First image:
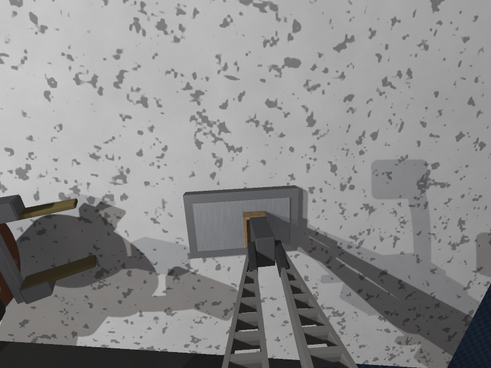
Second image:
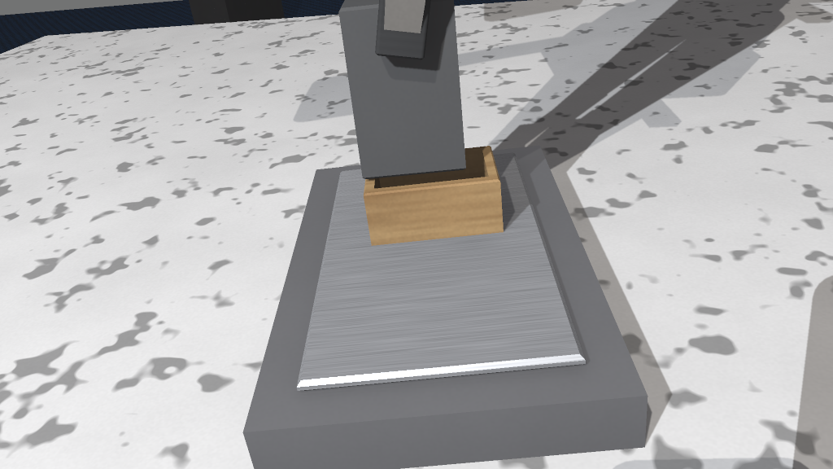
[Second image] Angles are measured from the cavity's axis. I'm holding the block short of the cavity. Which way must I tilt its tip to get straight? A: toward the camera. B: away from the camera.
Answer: B

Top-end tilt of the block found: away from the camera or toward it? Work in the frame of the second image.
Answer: The top end is tilted 2° away from the camera.

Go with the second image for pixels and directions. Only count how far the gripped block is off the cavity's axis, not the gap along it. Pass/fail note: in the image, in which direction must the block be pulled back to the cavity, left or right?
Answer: Right

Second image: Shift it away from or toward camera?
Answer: Toward
